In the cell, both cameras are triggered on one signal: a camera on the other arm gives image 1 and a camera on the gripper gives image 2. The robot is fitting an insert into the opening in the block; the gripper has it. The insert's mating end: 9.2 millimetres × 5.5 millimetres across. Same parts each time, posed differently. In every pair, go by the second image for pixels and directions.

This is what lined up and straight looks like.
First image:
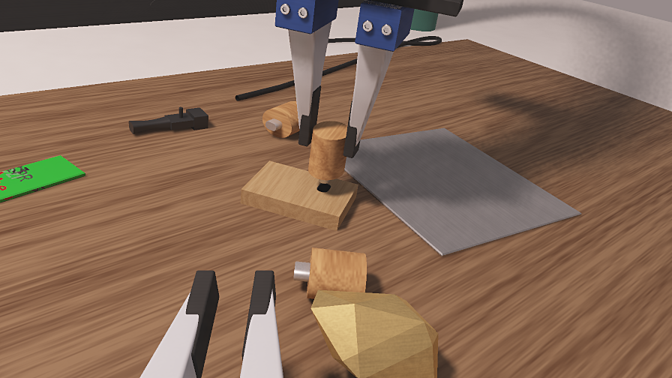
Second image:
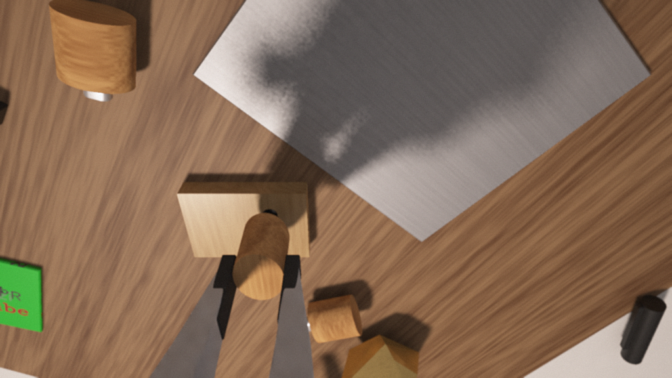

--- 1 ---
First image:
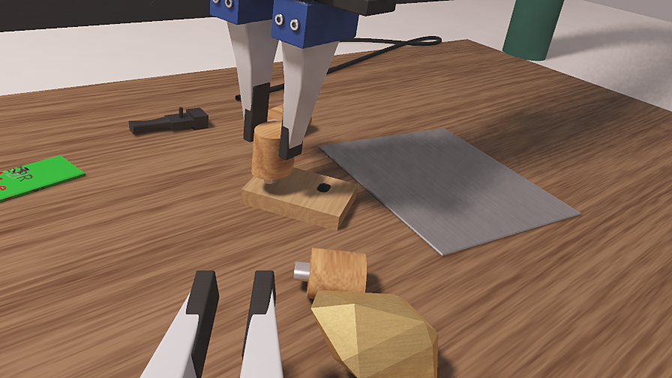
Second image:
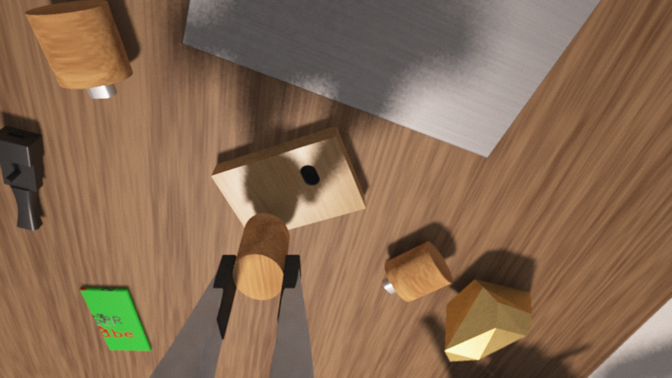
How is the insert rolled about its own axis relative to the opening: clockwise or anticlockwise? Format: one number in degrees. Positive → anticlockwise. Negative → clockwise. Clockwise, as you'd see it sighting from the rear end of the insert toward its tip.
-20

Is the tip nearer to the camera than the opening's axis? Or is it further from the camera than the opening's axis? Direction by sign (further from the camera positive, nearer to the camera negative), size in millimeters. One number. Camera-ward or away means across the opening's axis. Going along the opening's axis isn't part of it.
25.1

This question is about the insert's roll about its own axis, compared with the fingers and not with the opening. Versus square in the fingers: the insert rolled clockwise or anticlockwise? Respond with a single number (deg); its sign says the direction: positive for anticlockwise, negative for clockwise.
0

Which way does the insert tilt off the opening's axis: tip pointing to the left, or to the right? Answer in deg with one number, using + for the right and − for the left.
0

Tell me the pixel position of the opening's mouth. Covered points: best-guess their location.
(310, 175)

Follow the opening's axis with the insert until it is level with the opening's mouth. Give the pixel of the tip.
(270, 218)

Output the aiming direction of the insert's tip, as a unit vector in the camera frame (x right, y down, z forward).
[0.00, -0.59, 0.81]

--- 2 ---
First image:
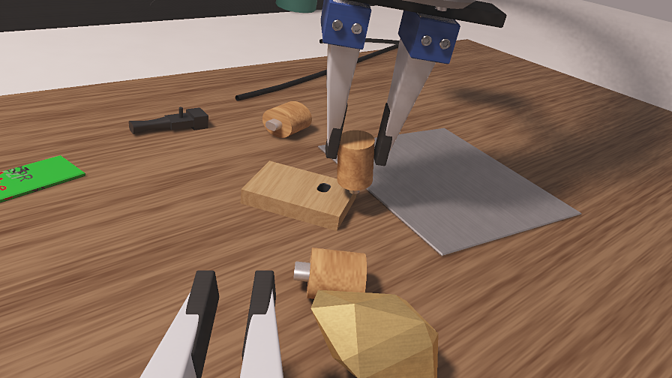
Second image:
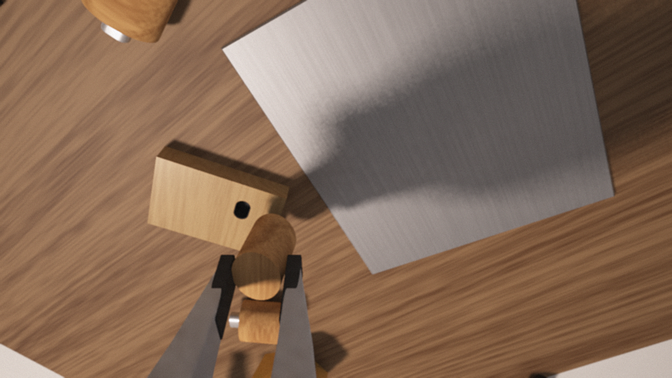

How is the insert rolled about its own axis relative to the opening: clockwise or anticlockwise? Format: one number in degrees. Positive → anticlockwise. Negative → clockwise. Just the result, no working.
14

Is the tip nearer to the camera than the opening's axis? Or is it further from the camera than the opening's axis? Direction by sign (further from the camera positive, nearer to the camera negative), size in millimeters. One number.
0.4

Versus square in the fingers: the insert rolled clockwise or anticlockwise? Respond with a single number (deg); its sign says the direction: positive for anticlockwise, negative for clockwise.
-7

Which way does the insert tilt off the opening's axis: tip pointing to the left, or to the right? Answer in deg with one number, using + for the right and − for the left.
7

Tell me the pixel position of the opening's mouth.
(241, 210)

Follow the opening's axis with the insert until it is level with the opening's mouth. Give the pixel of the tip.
(279, 222)

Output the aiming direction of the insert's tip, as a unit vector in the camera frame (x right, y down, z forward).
[0.17, -0.54, 0.82]

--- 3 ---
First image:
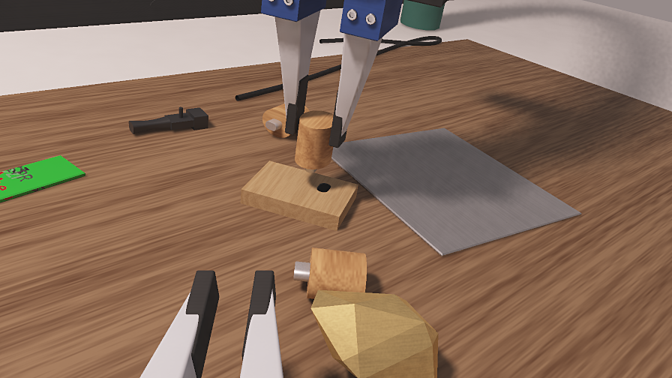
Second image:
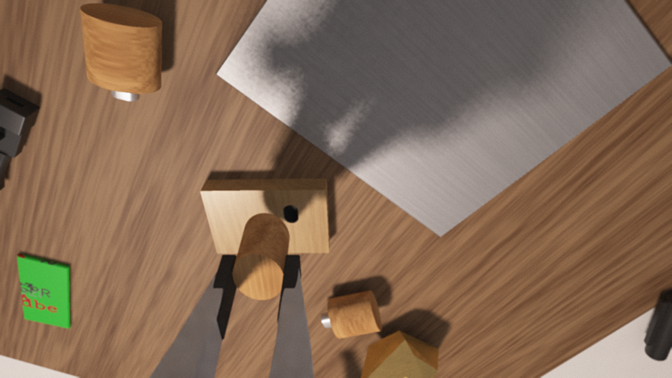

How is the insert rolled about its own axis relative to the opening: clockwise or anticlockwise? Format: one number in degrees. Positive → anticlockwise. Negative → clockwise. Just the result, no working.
-2

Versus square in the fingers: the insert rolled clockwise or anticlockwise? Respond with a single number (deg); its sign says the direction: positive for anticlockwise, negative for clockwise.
0

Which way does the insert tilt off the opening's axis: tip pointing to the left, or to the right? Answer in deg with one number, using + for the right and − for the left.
-1

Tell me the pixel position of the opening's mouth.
(291, 214)

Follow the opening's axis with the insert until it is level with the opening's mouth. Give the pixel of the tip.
(271, 213)

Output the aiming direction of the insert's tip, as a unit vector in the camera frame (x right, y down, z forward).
[0.00, -0.59, 0.81]
